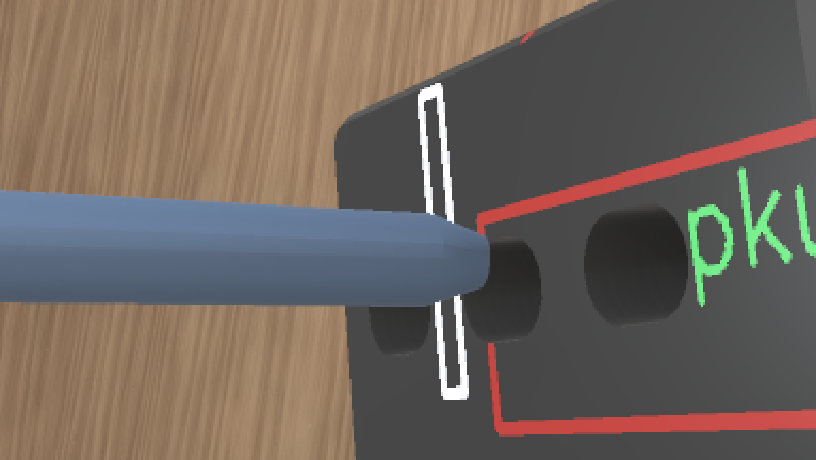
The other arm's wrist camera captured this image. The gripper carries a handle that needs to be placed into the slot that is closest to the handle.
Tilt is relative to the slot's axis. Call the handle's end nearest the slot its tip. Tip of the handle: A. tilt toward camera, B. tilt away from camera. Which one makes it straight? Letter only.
B
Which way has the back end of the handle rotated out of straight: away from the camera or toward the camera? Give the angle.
Away from the camera, 10.6°
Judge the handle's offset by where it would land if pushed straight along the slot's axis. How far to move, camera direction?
5 mm away from the camera.
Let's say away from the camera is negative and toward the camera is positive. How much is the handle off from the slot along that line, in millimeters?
+5 mm
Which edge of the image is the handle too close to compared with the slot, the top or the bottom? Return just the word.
top
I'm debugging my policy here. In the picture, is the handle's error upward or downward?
Upward
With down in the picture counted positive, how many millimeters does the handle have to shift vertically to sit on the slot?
1 mm
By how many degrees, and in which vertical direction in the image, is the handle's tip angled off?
6.5° down
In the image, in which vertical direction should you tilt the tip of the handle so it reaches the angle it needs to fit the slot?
Up
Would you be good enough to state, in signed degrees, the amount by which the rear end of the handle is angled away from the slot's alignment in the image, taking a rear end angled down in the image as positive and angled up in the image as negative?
-6.5°
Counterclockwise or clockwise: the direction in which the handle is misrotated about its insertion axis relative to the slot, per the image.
clockwise
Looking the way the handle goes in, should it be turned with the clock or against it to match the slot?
Against it
